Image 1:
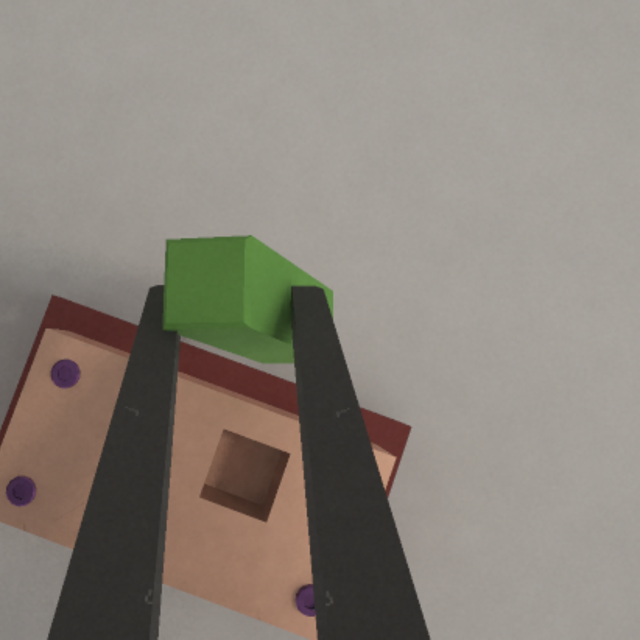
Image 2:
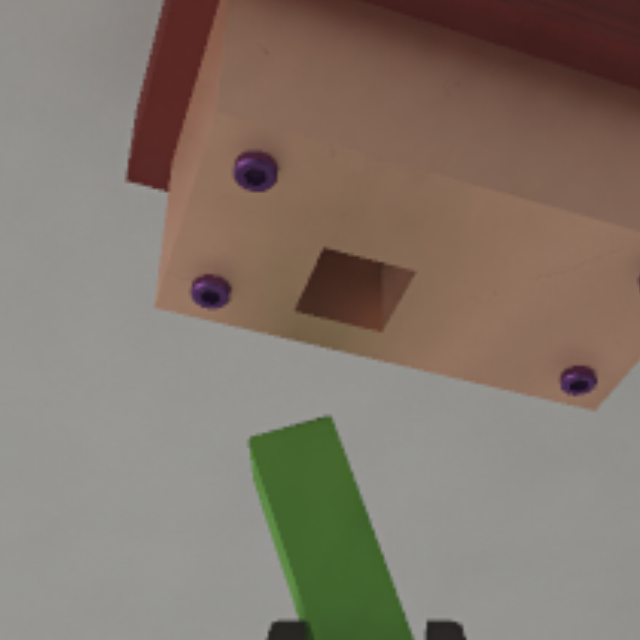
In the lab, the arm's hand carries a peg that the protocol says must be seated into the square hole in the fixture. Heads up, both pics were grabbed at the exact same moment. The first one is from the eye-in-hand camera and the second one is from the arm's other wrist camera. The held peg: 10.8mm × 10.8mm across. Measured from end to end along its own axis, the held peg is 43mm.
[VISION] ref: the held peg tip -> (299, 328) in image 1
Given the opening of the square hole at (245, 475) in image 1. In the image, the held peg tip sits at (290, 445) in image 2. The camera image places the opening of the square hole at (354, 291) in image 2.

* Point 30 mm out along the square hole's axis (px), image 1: (248, 501)
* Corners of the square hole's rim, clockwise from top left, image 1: (223, 428), (290, 453), (266, 522), (199, 497)
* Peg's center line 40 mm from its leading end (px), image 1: (212, 285)
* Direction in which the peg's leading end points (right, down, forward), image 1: [0.32, 0.24, 0.92]
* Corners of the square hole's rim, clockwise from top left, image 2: (323, 247), (416, 271), (382, 332), (293, 311)
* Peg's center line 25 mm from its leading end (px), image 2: (350, 619)
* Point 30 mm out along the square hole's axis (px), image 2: (351, 513)
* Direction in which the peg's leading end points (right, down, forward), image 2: [-0.31, -0.86, 0.41]
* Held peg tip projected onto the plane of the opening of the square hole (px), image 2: (291, 410)
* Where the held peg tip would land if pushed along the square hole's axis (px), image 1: (297, 328)
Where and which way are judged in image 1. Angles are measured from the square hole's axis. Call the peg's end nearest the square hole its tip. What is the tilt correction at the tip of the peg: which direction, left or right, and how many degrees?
Left, 18°
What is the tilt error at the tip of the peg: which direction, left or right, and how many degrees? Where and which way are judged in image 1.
Right, 18°
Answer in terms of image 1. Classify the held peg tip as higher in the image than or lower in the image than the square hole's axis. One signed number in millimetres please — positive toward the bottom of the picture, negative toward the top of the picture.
-22.5
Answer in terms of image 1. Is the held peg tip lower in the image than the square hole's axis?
No
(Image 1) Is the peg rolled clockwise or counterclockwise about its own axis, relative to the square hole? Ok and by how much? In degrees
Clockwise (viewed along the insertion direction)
Counterclockwise, 20°
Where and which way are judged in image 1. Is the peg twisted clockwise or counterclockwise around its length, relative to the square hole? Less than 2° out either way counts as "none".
Counterclockwise
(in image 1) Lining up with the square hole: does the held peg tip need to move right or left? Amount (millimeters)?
Left, 8.3 mm
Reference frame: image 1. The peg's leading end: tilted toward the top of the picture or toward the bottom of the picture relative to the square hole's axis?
Down
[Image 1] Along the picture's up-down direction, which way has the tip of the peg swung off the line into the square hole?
Downward
